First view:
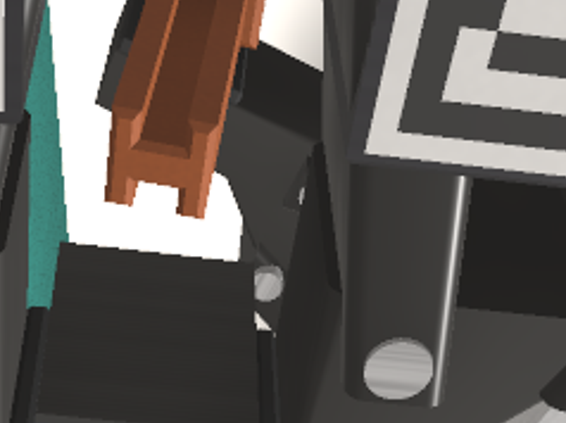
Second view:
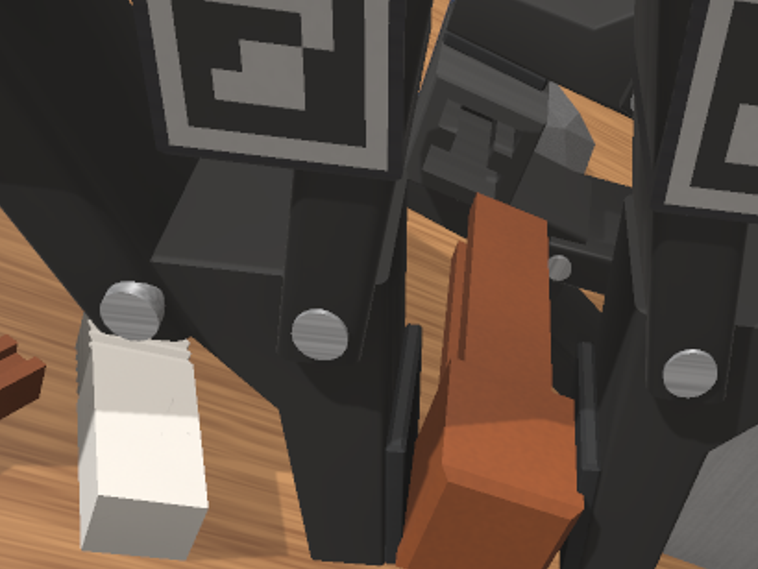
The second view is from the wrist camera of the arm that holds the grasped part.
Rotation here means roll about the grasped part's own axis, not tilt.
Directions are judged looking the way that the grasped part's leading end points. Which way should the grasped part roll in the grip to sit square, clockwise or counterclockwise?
Counterclockwise

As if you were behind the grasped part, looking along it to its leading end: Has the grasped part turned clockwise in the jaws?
Yes
